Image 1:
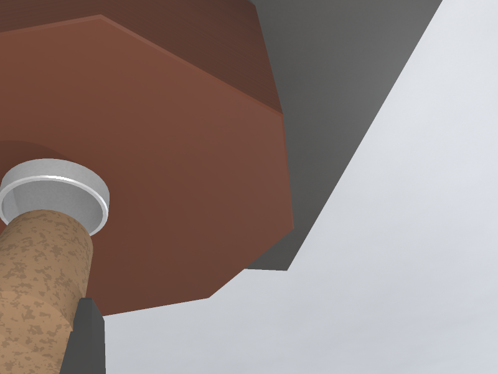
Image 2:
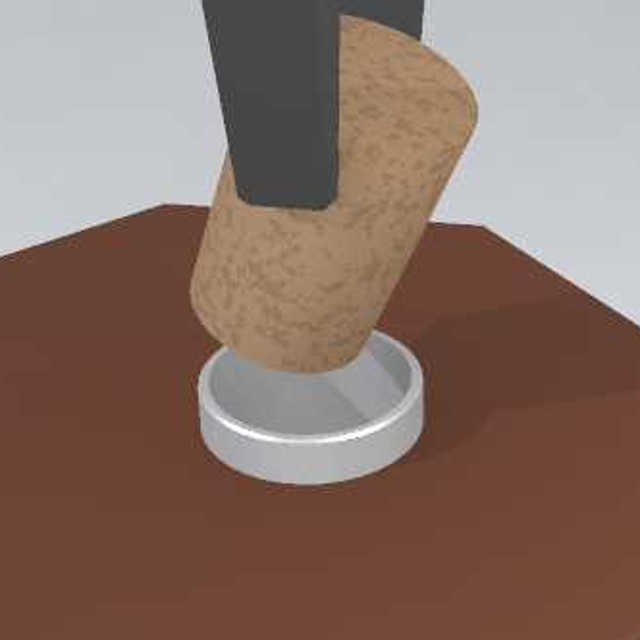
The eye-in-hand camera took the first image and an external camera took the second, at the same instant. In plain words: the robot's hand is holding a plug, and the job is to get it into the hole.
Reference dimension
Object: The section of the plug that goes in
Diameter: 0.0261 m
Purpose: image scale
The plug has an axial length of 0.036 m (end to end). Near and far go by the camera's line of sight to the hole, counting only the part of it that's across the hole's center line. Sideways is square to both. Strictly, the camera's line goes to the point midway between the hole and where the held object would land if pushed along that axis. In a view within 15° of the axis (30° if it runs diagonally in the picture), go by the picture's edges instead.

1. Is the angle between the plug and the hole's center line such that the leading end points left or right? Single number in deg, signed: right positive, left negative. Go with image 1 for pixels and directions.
7
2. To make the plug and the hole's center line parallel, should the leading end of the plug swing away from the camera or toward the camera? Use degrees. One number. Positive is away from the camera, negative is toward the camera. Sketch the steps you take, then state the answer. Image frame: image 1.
If it were straight, the plug would be seen about 55° from end-on
It's seen about 36° from end-on
Its back end leans 55 - 36 = 19° toward the camera, so its leading end points away from the camera
Final answer: -19
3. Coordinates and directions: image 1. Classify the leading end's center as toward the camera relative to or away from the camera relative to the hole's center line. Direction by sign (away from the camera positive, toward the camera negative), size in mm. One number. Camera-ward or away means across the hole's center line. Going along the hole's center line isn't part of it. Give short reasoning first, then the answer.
Image 1: leading end at [48, 247], hole at [53, 212]
Image 2: leading end at [279, 310], hole at [309, 377]
Let g be the gap along the axis, d the offset away from image 1's camera, and s the offset to the right in image 1
s ≈ 0.2 mm
In image 1 it looks 9.7 mm out along the axis: 0.78 g + 0.62 d = 9.7
In image 2 it looks -3.7 mm across the axis (right is positive): -0.73 d - 0.68 s = -3.7
Solving: g = 8.6 mm, d = 4.9 mm
Final answer: 4.9
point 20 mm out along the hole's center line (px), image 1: [42, 273]
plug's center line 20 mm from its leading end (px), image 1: [28, 293]
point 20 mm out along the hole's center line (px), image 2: [304, 243]
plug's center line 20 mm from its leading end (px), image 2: [326, 189]
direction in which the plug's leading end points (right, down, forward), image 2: [-0.27, 0.69, 0.67]
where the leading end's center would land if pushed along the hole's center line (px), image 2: [281, 365]
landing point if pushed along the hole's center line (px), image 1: [52, 223]
